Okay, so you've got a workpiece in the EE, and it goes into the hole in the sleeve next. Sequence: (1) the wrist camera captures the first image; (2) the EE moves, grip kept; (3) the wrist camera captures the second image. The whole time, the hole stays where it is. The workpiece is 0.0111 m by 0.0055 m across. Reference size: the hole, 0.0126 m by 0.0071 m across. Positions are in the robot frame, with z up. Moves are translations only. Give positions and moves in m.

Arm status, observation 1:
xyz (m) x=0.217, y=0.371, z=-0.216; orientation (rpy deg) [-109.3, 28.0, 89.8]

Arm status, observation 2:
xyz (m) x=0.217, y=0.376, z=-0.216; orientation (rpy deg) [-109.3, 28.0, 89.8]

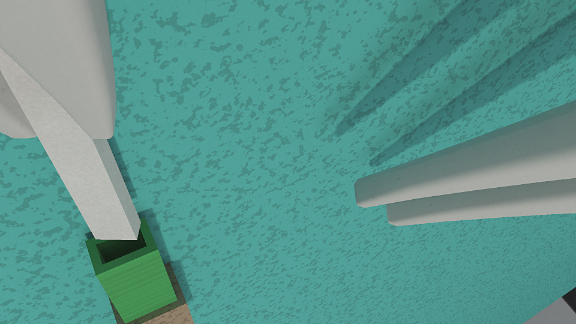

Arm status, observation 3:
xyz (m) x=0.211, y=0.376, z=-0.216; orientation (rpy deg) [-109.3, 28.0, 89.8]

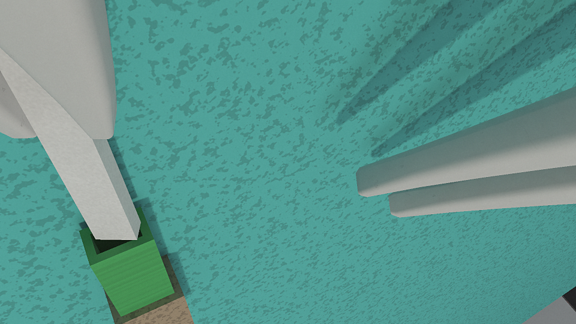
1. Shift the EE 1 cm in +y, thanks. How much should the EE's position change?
x=0.000, y=0.010, z=0.000
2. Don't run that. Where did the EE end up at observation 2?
x=0.217, y=0.376, z=-0.216
